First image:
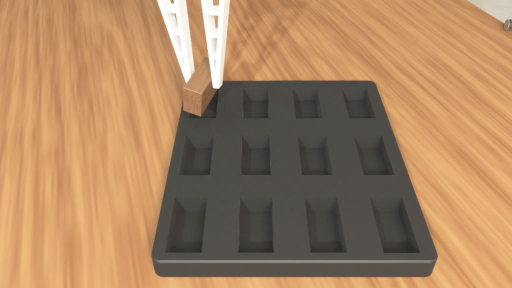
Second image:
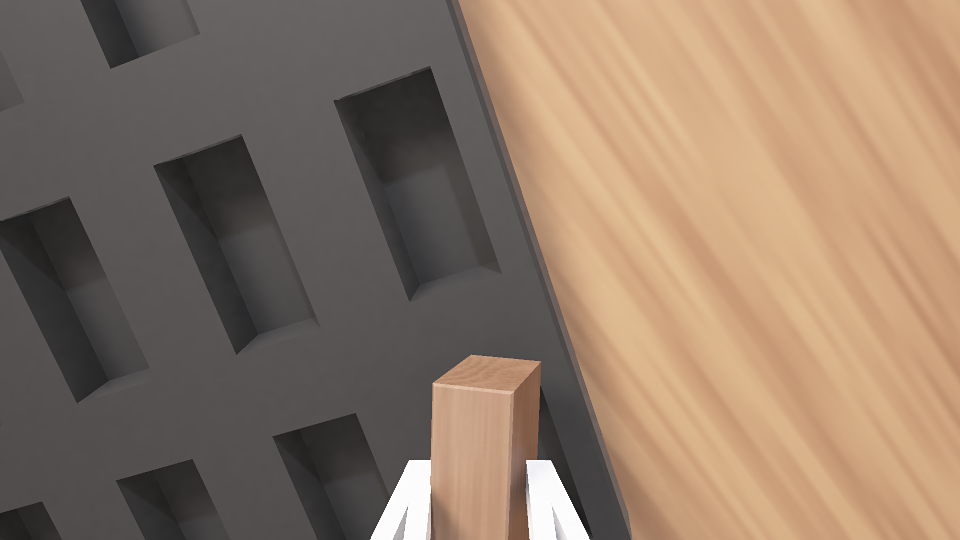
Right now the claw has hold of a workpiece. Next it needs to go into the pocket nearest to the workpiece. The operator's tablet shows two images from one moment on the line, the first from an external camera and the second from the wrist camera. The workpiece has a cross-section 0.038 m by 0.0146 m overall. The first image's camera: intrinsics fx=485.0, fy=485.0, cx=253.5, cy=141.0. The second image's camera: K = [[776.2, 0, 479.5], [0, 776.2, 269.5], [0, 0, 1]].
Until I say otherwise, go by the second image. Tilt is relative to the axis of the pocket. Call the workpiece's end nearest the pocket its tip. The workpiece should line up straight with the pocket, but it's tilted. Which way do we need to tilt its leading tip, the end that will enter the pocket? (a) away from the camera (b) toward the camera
b
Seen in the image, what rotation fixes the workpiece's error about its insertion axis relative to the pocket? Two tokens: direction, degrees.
anticlockwise 19
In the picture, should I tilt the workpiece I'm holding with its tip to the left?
Yes
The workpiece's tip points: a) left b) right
b
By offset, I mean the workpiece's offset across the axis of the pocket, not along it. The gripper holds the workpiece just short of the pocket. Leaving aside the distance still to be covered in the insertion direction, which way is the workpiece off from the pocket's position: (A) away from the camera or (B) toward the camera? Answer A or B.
B
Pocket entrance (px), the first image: (204, 102)
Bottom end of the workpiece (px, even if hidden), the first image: (202, 97)
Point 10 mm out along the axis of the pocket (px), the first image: (203, 91)
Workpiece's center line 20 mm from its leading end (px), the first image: (203, 79)
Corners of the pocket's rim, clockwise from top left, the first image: (194, 87), (219, 87), (215, 118), (189, 118)
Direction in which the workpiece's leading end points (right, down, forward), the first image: [-0.12, 0.63, 0.77]
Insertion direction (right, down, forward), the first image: [0.00, 0.78, 0.63]
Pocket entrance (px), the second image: (519, 464)
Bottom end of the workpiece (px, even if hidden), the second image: (502, 448)
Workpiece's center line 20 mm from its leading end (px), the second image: (476, 483)
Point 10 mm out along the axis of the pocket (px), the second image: (516, 488)
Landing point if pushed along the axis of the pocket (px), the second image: (506, 423)
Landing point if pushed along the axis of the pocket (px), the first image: (203, 109)
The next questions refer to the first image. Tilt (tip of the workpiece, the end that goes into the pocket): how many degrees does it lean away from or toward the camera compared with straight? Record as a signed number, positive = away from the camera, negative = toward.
13°
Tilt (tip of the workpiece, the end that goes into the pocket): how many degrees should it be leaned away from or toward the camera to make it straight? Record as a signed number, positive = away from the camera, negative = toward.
-13°
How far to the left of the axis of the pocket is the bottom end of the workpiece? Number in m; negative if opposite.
+0.0018
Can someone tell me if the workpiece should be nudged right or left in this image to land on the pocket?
It should be nudged right.
